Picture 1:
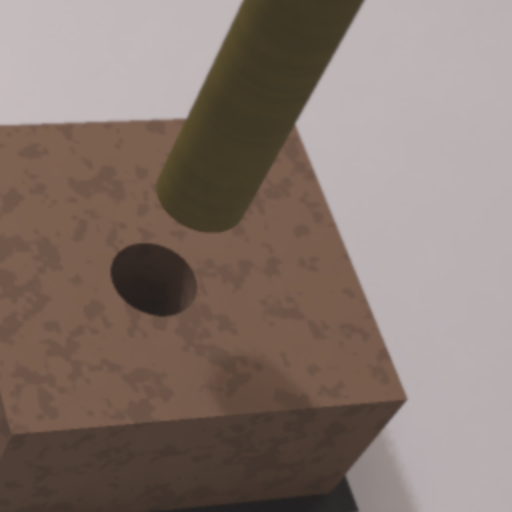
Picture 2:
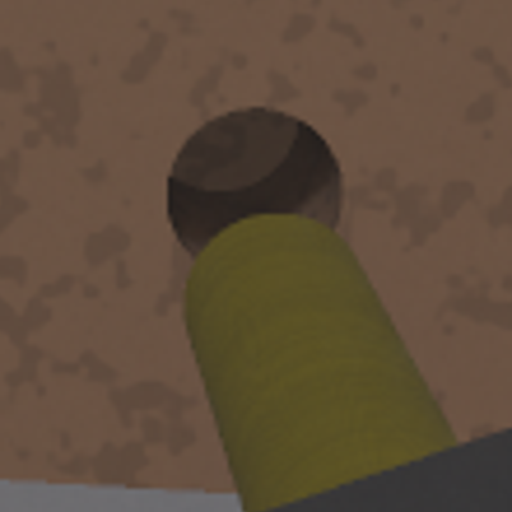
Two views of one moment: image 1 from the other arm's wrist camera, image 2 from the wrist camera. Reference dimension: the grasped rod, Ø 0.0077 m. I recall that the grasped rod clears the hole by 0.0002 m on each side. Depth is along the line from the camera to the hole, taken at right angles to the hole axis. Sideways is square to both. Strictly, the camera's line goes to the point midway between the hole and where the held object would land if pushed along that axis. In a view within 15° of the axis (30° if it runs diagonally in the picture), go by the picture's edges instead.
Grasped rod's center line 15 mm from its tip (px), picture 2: [323, 414]
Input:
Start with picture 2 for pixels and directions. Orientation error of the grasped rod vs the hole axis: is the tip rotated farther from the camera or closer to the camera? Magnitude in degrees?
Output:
0°
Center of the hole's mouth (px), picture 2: [255, 196]
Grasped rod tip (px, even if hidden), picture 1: [198, 201]
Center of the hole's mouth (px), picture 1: [153, 279]
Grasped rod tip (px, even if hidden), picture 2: [274, 299]
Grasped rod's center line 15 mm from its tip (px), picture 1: [262, 76]
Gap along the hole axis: 12.7 mm
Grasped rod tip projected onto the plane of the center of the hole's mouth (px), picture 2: [242, 218]
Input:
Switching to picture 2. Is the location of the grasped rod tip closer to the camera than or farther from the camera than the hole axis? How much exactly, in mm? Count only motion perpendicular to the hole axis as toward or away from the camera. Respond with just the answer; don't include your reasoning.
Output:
0.8 mm farther
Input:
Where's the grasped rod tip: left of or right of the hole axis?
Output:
Left
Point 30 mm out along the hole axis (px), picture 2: [345, 410]
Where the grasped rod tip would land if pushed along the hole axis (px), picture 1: [152, 289]
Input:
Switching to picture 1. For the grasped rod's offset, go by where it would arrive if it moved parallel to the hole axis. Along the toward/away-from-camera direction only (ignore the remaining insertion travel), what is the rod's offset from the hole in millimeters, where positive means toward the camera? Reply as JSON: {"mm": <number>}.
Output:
{"mm": 1.2}
